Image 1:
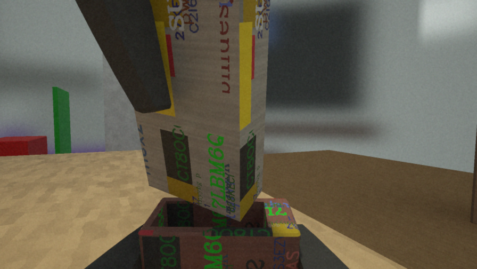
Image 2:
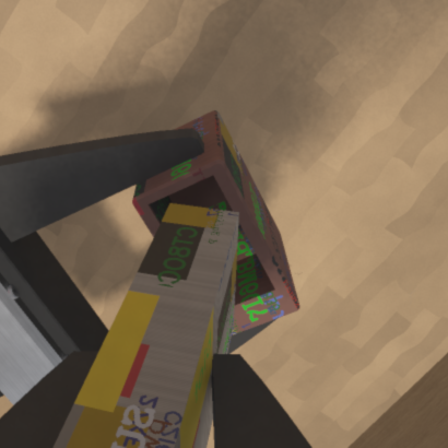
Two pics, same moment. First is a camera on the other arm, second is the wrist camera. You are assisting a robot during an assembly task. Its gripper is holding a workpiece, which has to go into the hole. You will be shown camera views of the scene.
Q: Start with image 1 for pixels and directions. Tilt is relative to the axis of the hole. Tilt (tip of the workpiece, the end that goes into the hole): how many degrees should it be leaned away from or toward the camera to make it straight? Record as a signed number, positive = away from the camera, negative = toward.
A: -14°
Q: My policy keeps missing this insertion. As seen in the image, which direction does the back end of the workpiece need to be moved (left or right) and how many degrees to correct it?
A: Right, 2 degrees
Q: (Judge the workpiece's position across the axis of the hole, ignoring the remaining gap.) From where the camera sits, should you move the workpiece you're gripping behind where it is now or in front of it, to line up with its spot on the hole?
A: Behind
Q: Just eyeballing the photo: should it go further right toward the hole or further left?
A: It should go further right.
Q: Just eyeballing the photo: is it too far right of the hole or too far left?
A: It's too far left.
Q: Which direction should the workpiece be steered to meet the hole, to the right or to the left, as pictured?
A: It should be steered to the right.
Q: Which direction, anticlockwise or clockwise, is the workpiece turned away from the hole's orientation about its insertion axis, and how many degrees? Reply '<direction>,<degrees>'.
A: clockwise,27
